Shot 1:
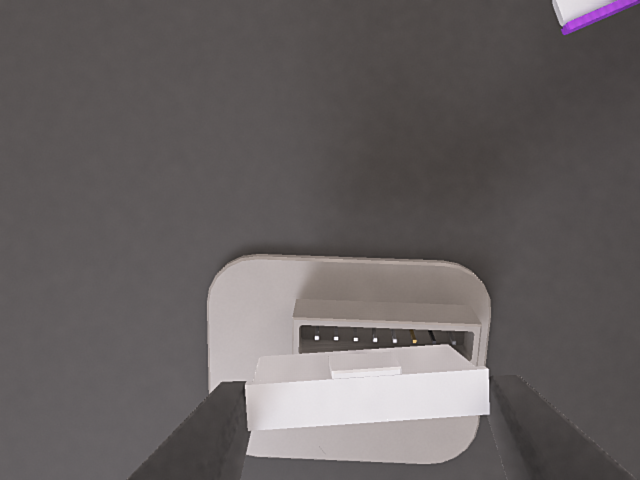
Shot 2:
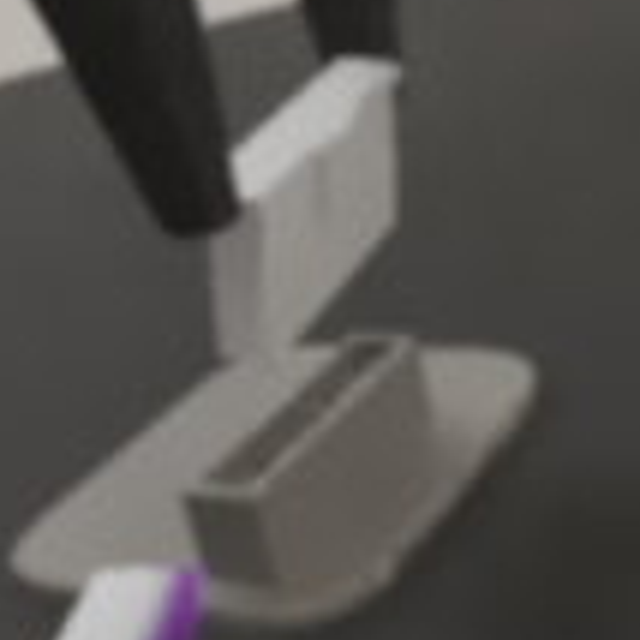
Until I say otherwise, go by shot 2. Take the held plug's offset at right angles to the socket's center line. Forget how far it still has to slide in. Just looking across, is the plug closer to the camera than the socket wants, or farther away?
farther away
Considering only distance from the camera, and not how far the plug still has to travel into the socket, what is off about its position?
It is too far from the camera
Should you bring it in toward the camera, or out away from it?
In toward the camera
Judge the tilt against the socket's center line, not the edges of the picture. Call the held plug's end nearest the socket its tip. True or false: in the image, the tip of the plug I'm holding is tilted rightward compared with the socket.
False
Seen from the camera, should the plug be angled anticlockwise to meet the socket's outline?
No
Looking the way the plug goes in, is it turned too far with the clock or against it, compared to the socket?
Against it
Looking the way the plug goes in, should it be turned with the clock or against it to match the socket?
With it
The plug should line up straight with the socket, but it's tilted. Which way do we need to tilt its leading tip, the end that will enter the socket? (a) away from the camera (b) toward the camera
b
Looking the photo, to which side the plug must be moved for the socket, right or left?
Left
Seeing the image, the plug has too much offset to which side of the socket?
The right
